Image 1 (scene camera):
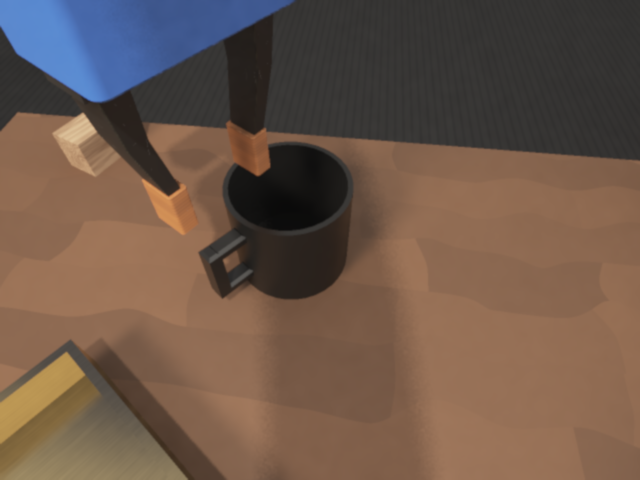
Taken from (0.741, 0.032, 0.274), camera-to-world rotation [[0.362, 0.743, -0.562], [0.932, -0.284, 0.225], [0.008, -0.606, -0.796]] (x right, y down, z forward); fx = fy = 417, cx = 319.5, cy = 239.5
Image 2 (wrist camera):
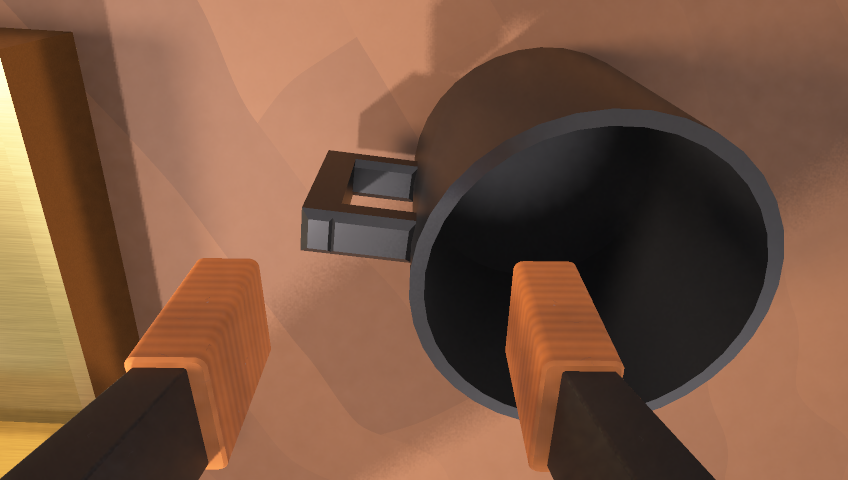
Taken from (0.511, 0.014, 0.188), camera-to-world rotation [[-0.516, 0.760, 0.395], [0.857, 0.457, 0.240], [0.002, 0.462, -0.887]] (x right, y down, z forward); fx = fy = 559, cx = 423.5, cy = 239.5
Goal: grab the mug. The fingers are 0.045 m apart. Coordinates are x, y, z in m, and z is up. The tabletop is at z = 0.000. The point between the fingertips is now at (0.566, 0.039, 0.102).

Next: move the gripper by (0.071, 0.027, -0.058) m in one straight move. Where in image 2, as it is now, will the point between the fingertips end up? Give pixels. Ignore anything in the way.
(363, 394)

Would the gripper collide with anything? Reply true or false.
true
